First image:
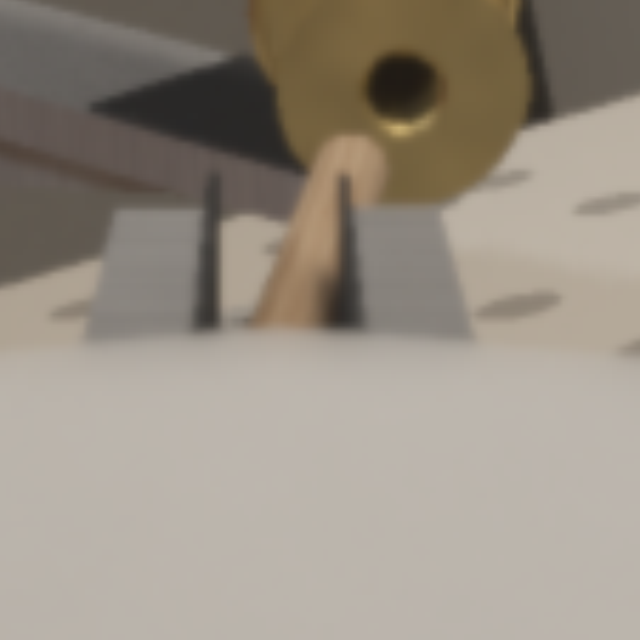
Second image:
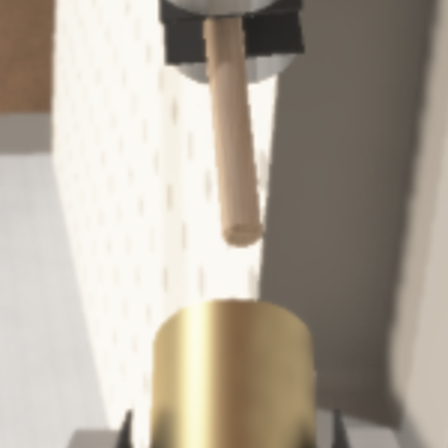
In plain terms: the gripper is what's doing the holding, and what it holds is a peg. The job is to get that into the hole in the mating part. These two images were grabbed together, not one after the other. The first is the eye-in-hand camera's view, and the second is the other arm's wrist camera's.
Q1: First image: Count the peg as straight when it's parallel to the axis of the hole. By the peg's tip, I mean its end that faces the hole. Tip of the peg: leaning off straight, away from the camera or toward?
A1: Away
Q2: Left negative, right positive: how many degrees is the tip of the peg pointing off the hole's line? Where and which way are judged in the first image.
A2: 7.9°
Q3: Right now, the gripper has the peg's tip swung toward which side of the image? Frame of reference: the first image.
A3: Right
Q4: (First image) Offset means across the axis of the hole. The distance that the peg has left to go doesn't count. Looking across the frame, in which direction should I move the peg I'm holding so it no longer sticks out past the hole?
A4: To the right.
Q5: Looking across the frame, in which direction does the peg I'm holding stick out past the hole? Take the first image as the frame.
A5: To the left.
